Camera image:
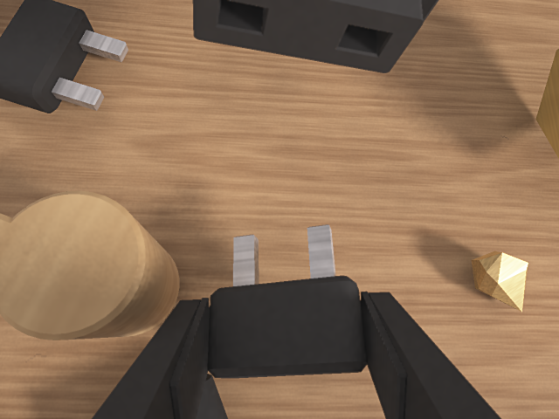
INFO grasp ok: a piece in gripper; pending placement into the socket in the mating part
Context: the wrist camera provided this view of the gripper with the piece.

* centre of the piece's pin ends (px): [281, 232]
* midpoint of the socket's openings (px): [303, 30]
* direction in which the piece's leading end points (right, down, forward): [-0.03, -0.91, 0.42]
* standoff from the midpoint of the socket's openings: 20.7 mm
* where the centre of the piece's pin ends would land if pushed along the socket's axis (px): [285, 168]
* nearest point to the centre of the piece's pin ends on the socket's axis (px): [299, 133]
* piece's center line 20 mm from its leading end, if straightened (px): [278, 302]
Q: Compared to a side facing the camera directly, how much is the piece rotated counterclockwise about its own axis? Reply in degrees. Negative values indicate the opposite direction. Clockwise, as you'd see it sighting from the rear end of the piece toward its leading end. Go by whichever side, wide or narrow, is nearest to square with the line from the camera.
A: 13.7
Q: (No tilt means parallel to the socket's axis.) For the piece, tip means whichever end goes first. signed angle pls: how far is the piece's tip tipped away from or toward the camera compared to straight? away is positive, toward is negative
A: +5.3°
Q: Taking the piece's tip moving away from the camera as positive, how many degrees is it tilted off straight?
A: 5.3°
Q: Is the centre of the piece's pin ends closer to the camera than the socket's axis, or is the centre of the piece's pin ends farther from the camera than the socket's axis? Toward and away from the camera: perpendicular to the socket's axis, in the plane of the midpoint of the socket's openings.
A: farther
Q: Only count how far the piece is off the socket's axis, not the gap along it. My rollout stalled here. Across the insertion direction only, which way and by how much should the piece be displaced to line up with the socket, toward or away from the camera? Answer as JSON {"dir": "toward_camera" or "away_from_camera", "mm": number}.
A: {"dir": "toward_camera", "mm": 55.4}
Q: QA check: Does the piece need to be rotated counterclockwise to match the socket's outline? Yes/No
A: No
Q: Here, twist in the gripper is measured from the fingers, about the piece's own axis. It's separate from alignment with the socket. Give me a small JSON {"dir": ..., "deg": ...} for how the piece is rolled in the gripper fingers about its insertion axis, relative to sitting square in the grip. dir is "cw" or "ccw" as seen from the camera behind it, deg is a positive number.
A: {"dir": "ccw", "deg": 13.7}
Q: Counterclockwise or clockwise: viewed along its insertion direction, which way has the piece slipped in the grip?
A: It has slipped counterclockwise in the grip.
